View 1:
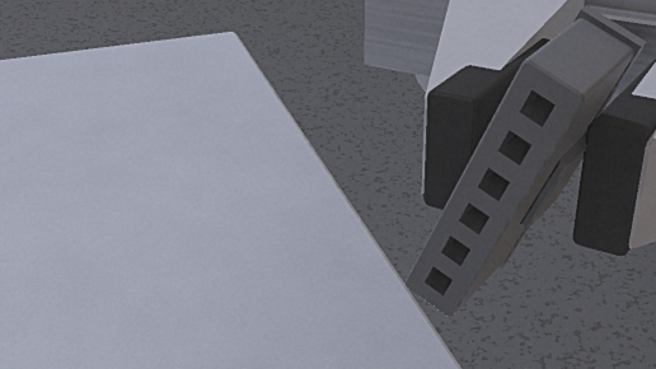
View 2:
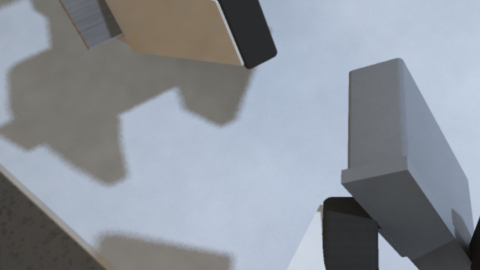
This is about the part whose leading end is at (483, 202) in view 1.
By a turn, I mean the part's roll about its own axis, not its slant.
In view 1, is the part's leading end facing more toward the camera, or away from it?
toward
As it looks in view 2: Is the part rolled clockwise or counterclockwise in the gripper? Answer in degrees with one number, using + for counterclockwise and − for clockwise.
+23
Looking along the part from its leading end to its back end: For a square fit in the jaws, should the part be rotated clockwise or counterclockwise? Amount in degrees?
counterclockwise, 23°
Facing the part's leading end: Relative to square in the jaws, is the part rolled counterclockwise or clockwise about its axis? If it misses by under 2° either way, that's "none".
clockwise
